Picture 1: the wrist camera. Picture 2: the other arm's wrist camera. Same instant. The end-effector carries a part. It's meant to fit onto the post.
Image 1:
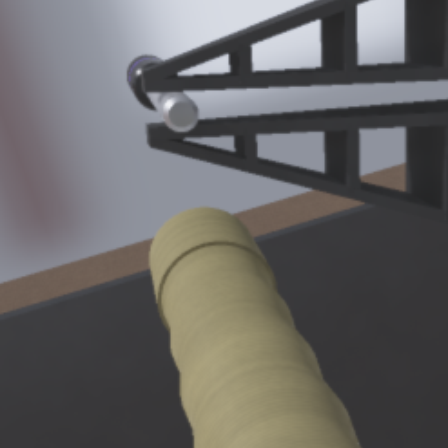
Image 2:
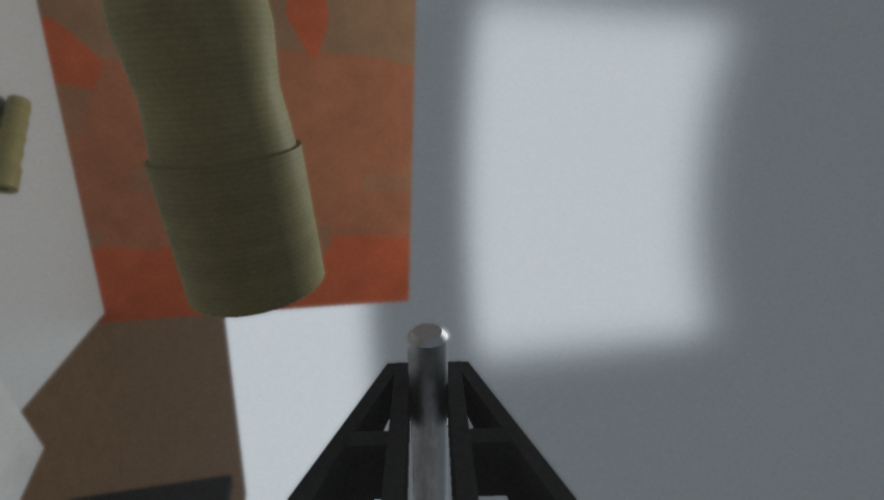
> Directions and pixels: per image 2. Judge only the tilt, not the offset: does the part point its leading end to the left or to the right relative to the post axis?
Right

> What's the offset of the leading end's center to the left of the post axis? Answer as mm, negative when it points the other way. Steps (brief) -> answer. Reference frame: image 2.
Leading end at (259, 284), post at (427, 331)
Gap along the axis ≈ 8.6 mm
Pushed straight on, it lands at (268, 337)
Its miss has a component of 158.5 px to the left
Scale that way ≈ 7.04 px/mm
Offset = 158.5 / 7.04 = 22.5 mm
Answer: 22.5
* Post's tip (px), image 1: (181, 114)
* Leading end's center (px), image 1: (203, 257)
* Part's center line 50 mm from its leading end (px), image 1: (258, 402)
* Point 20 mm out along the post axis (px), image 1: (194, 129)
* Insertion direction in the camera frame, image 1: [-0.27, -0.28, 0.92]
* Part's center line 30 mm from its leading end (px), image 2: (200, 44)
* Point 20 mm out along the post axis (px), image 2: (425, 200)
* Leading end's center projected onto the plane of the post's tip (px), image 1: (197, 244)
